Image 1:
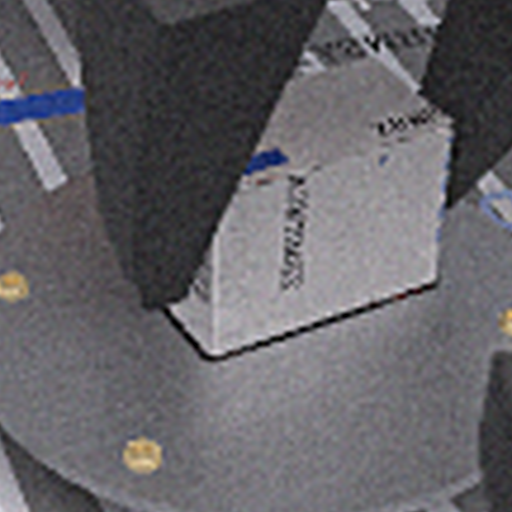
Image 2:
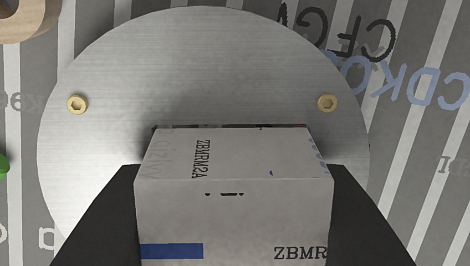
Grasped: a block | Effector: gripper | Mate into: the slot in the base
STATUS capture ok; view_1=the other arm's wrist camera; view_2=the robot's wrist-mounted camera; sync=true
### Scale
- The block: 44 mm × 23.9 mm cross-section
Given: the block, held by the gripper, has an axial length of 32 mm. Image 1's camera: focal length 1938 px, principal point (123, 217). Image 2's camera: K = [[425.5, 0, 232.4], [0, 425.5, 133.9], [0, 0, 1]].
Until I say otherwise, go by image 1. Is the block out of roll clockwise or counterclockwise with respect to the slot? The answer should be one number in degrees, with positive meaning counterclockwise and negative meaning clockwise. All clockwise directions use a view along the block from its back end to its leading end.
0
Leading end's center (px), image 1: (289, 280)
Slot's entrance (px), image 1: (288, 281)
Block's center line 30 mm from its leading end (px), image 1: (299, 131)
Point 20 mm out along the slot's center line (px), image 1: (294, 184)
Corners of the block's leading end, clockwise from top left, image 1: (141, 278), (359, 208), (437, 281), (211, 359)
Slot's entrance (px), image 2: (230, 165)
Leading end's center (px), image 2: (231, 165)
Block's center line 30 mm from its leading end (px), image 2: (234, 221)
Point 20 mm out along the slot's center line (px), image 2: (232, 199)
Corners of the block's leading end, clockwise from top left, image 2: (154, 128), (308, 127), (303, 199), (159, 201)
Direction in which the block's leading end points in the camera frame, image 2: [-0.02, -0.37, 0.93]
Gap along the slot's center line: 0.2 mm
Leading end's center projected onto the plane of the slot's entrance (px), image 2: (231, 165)
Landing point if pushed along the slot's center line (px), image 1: (289, 281)
